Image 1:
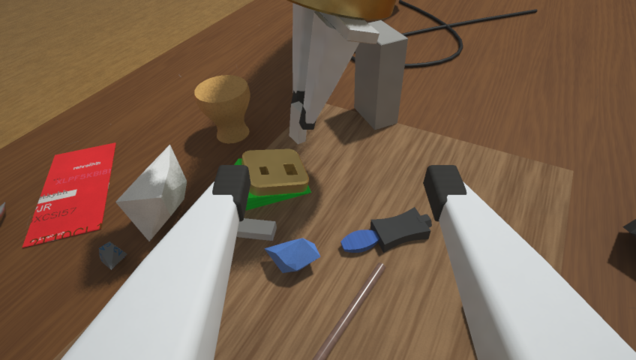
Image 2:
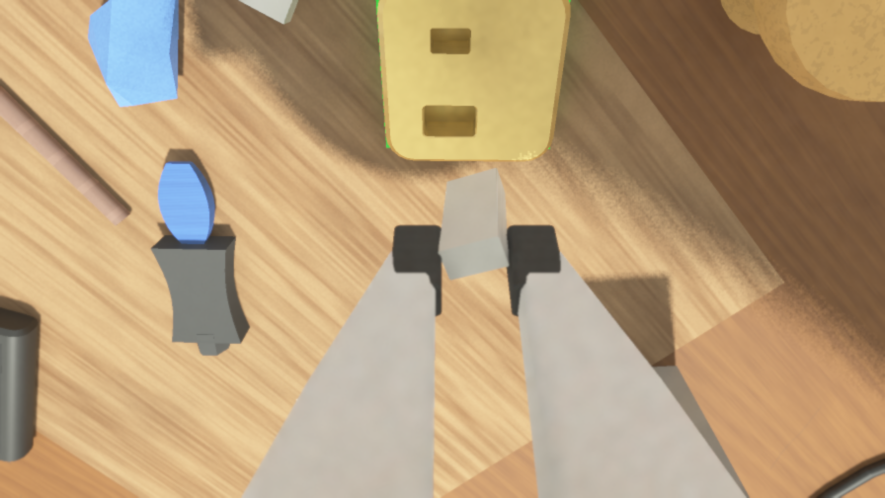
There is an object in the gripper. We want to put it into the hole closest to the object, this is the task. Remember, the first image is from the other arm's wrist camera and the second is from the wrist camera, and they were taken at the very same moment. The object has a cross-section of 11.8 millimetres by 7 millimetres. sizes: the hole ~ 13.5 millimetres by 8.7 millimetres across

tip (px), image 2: (476, 188)
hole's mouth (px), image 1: (290, 169)
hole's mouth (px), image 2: (449, 122)
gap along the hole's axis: 24.4 mm
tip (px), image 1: (297, 138)
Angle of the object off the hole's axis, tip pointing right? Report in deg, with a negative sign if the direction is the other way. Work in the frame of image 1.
5
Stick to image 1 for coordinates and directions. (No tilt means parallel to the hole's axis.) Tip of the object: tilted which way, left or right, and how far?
5° to the right
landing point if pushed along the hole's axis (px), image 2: (473, 134)
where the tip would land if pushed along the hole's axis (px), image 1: (292, 163)
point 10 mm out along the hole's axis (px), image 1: (292, 158)
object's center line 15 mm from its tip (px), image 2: (474, 222)
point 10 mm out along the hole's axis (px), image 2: (449, 142)
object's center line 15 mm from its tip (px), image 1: (298, 122)
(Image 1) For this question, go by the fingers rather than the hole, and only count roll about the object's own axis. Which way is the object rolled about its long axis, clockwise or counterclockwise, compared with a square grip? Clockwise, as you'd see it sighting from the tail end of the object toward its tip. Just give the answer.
counterclockwise
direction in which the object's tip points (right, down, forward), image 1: [-0.10, 0.71, 0.70]
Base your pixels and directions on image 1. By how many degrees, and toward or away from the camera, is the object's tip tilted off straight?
5 degrees, away from the camera.
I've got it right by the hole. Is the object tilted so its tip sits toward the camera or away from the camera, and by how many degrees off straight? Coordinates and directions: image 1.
Tip away from the camera, 5°
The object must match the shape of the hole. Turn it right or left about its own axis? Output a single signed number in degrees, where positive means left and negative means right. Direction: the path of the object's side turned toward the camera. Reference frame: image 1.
20
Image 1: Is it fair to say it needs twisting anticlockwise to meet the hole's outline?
No
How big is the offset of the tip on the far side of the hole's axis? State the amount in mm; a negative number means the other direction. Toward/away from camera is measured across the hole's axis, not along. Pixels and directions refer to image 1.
7.0
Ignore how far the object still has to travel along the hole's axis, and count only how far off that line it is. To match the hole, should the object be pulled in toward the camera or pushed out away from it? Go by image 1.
Pulled in
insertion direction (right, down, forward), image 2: [0.02, -0.65, 0.76]
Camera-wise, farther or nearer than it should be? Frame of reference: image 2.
Farther
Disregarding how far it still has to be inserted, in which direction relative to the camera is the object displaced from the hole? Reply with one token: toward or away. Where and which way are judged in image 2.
away
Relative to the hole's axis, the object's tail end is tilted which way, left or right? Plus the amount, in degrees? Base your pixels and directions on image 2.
2 deg left
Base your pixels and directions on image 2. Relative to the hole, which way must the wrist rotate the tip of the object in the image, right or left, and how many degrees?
Left, 2 degrees
